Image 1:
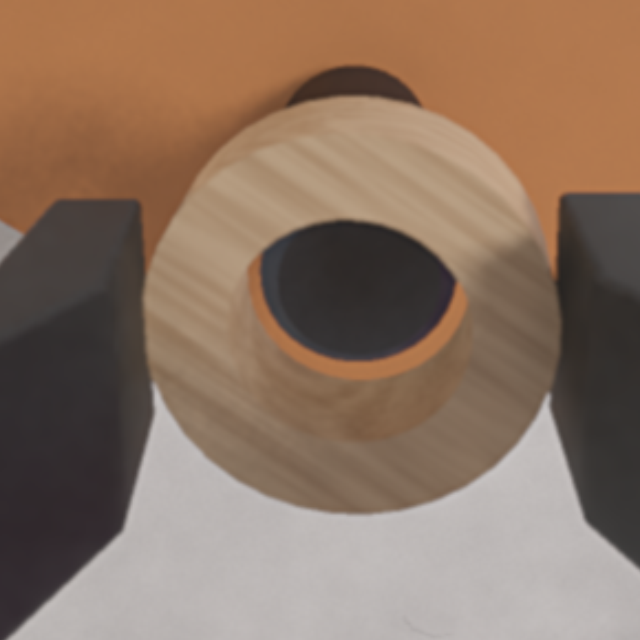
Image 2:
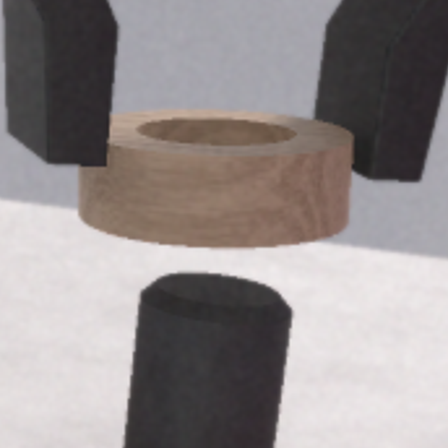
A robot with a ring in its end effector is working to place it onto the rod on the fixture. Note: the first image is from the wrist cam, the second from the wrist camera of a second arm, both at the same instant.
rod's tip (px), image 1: (359, 282)
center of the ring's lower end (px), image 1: (358, 279)
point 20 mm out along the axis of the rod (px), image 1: (362, 379)
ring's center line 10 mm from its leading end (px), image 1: (351, 323)
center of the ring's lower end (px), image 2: (213, 218)
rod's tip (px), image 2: (218, 288)
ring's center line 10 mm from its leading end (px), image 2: (215, 146)
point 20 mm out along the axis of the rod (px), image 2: (236, 144)
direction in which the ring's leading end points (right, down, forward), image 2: [-0.03, 0.93, 0.36]
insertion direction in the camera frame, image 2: [-0.12, 0.93, 0.36]
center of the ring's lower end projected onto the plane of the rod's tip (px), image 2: (205, 279)
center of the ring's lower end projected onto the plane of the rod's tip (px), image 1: (357, 243)

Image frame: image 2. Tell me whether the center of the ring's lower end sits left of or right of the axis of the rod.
left

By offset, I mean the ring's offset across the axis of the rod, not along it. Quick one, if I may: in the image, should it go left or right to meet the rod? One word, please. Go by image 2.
right

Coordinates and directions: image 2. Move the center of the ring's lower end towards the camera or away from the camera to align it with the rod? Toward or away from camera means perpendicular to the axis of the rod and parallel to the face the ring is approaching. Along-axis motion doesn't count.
towards

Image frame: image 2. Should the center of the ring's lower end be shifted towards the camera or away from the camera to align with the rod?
towards

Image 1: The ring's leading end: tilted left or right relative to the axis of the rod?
right
